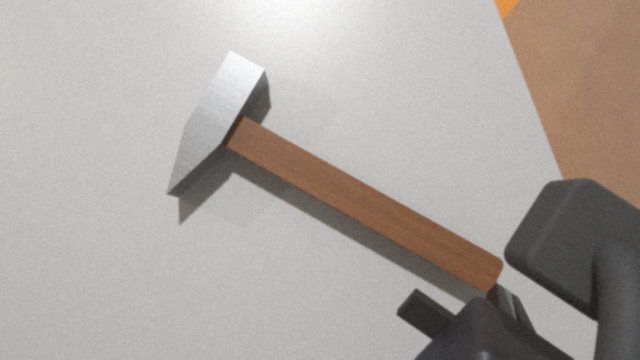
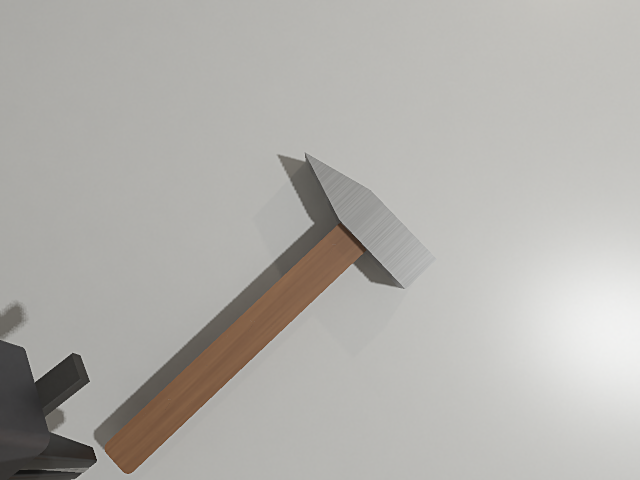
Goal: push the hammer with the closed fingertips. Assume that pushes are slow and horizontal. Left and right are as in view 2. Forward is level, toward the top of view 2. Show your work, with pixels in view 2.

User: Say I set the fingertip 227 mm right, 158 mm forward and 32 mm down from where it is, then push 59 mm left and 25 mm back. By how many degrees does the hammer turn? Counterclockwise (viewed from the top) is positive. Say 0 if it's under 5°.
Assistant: Center of mass: (356, 240)
Path: (460, 197) to (370, 235)
Looking along the push, its line passes 1 mm left of the center of mass.
That leaves almost no lever to turn it.
Answer: 0
